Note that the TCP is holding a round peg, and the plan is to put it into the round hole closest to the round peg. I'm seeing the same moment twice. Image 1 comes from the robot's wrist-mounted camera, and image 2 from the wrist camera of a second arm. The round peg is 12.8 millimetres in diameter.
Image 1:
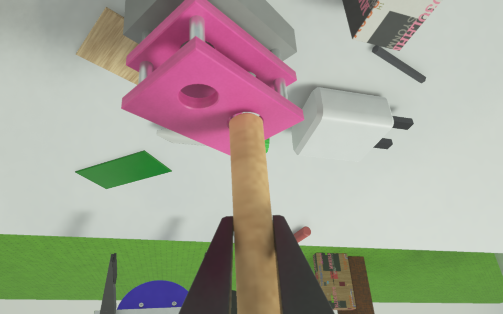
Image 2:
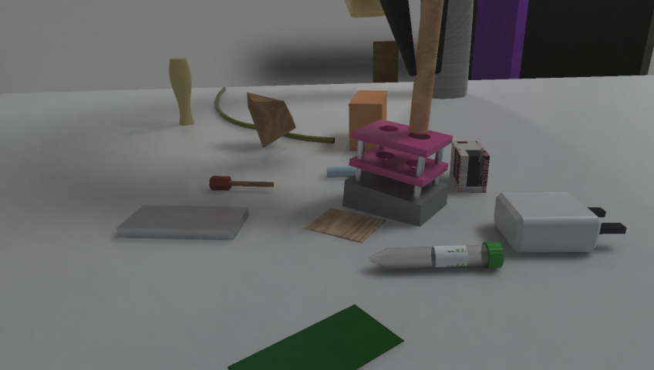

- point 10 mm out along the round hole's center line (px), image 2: [421, 121]

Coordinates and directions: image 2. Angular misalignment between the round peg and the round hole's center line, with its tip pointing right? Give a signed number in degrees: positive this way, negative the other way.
1
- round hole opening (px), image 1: [245, 123]
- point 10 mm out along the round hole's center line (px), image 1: [247, 145]
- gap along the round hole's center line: 1.3 mm
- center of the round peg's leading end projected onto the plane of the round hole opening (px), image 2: [417, 134]

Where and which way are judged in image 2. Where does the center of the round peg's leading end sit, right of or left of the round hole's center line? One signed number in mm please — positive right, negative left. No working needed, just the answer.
-1.4

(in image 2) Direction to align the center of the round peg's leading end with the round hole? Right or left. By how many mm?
1.4 mm right

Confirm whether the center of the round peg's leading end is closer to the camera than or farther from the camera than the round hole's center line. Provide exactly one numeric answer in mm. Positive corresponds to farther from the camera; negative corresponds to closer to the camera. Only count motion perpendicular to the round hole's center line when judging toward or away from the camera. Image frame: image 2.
3.4
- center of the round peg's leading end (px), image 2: [418, 132]
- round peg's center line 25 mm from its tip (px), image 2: [422, 95]
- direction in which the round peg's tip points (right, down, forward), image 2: [-0.03, 0.91, 0.41]
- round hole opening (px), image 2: [419, 135]
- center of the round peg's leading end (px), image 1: [245, 120]
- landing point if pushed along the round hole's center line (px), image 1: [245, 117]

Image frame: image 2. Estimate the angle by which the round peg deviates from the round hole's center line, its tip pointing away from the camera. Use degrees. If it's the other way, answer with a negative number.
0

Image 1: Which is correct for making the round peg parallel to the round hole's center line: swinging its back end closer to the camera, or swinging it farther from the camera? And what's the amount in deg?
0 degrees

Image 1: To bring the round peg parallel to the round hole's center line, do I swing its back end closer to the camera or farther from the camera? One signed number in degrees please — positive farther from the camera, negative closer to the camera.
0
